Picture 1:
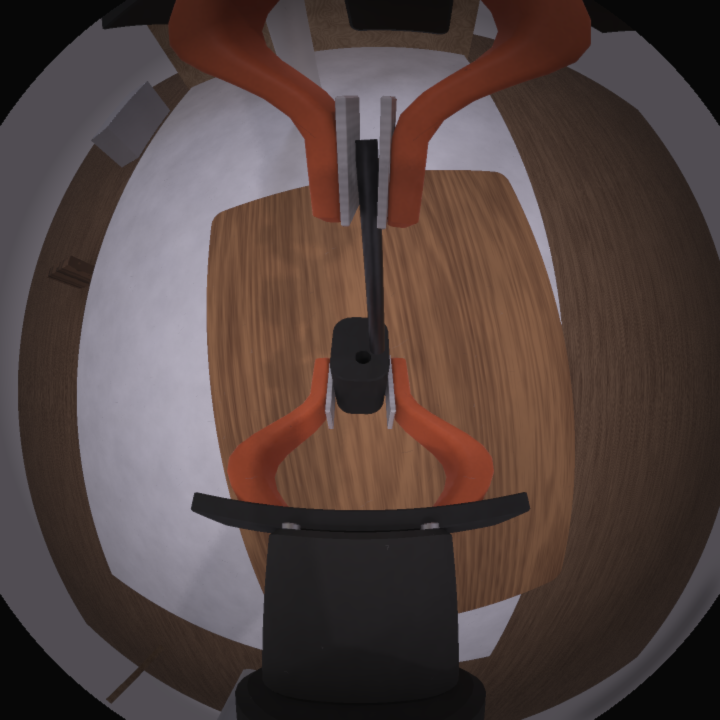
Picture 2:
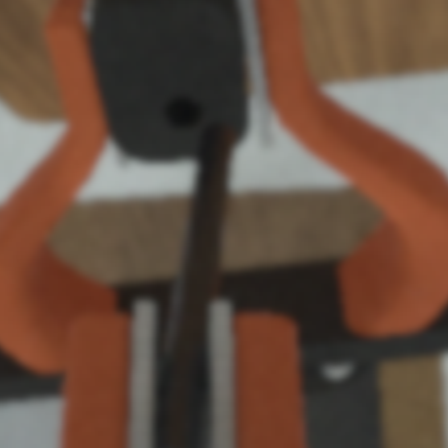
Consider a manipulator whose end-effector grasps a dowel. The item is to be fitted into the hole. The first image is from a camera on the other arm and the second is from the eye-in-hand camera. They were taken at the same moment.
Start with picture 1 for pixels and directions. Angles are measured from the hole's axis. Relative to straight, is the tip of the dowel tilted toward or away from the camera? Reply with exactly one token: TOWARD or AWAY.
TOWARD

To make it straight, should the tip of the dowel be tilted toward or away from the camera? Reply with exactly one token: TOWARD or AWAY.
AWAY

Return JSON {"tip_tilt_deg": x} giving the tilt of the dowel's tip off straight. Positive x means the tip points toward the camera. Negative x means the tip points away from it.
{"tip_tilt_deg": 8}

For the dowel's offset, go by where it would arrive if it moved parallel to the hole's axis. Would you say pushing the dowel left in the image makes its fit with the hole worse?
No

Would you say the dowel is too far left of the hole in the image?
No

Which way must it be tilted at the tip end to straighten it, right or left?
left
